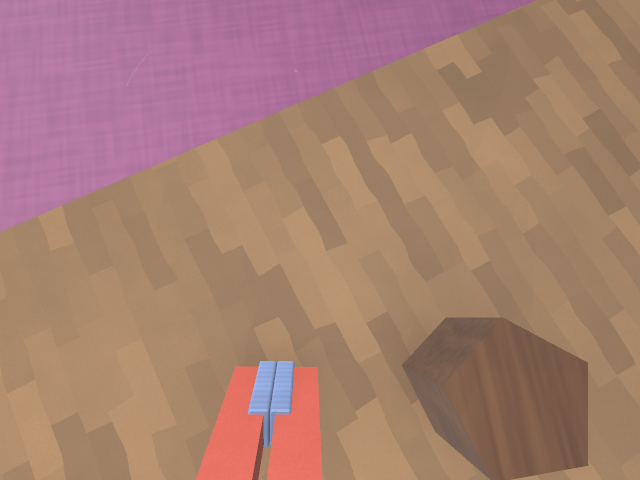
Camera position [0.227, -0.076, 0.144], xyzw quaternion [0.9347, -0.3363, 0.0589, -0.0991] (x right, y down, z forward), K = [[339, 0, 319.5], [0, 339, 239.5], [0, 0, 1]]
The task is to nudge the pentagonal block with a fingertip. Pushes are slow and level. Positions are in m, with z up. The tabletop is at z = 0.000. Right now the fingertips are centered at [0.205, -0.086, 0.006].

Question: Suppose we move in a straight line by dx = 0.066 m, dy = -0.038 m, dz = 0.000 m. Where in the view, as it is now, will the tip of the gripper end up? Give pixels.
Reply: [468, 340]

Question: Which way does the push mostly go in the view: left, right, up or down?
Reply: right

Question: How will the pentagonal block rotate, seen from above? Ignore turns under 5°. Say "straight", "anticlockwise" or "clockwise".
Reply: clockwise
